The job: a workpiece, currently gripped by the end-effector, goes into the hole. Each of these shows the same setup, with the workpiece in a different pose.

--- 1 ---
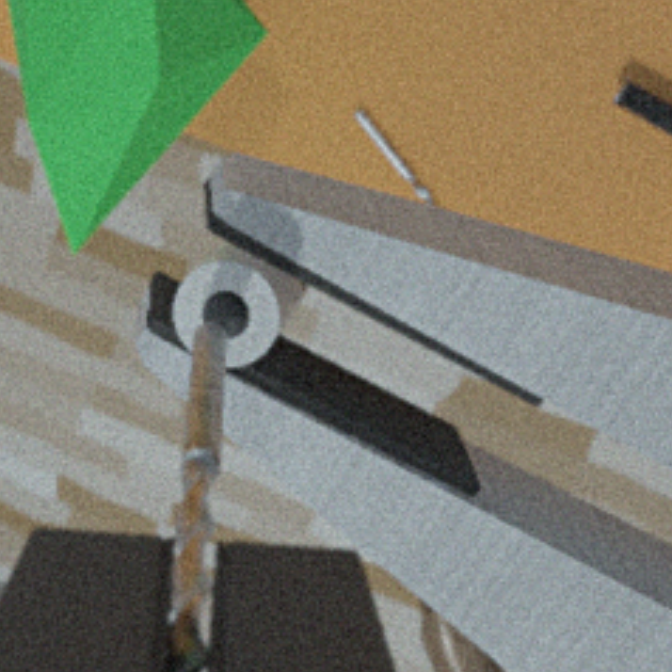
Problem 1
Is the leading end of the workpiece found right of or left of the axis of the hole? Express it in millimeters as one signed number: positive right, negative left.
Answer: -1.2
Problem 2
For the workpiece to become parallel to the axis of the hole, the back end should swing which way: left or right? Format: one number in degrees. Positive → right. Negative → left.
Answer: -9.7
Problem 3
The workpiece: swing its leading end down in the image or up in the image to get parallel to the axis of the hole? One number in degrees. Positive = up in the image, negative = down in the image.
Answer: -11.4

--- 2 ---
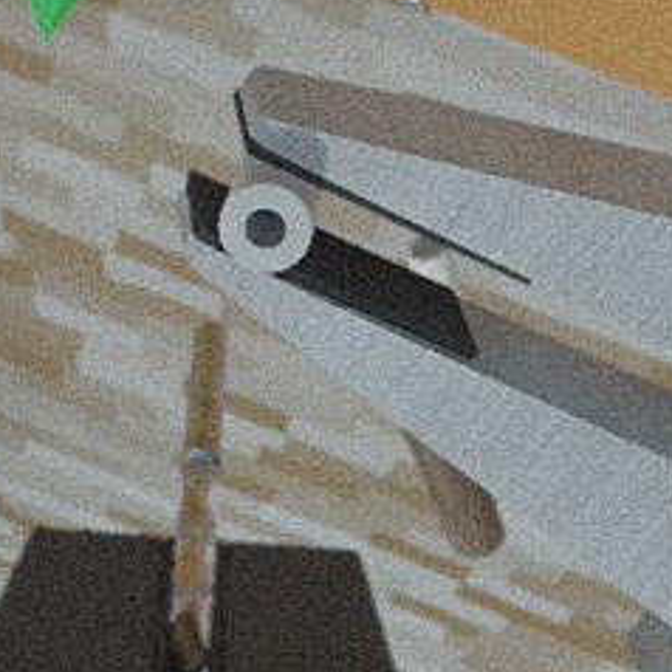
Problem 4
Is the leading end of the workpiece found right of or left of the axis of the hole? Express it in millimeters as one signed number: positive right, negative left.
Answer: -1.9
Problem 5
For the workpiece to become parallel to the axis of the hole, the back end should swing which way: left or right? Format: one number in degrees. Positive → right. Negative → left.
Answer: -6.3
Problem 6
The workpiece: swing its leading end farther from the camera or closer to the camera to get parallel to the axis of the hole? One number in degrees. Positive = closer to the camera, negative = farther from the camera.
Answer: 2.1

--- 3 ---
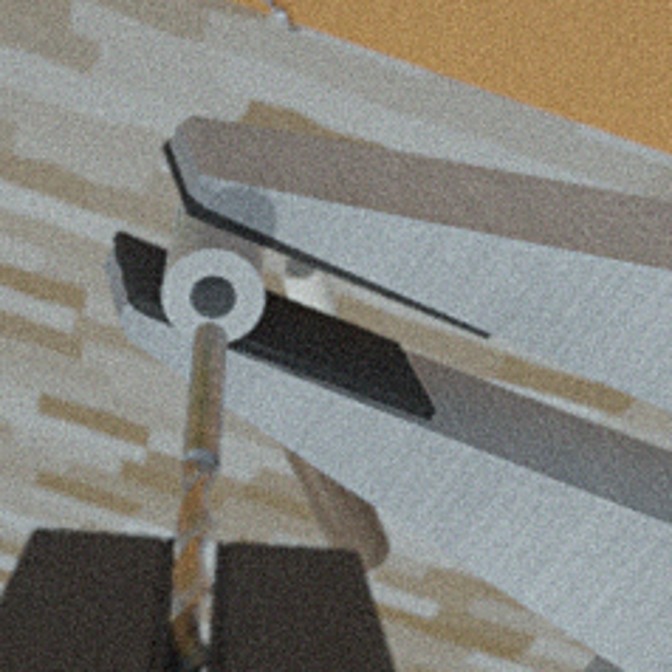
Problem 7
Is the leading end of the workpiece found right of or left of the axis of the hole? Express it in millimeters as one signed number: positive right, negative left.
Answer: 0.0
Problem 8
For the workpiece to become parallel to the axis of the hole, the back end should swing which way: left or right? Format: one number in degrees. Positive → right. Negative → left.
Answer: 0.0
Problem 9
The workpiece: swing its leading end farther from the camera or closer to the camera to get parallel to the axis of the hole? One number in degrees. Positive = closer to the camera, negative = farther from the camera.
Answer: 0.0

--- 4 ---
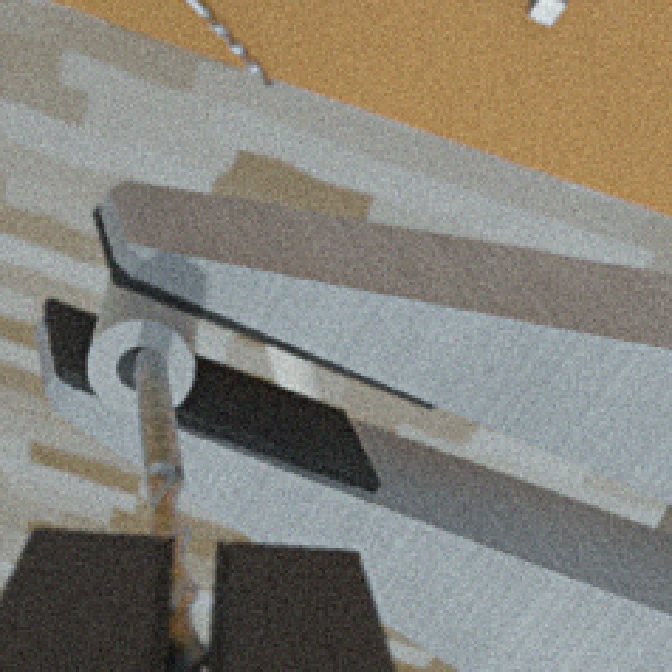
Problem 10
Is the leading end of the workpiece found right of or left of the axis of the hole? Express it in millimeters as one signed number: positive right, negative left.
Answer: 0.8
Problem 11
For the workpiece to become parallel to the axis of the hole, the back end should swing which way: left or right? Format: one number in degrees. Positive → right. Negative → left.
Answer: -6.2
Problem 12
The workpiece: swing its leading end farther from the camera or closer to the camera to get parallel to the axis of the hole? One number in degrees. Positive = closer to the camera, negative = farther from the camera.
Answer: 2.8

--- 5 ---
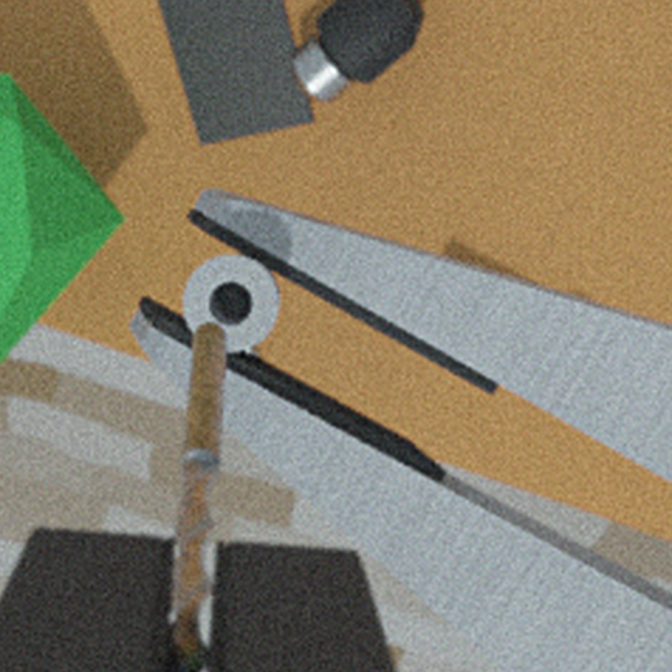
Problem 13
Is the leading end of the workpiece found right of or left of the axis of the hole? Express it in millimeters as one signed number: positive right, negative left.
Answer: -1.2
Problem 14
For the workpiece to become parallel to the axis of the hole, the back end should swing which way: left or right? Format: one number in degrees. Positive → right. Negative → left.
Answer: -1.0
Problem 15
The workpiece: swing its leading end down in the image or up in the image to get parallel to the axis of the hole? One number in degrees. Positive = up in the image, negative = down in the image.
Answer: -21.8
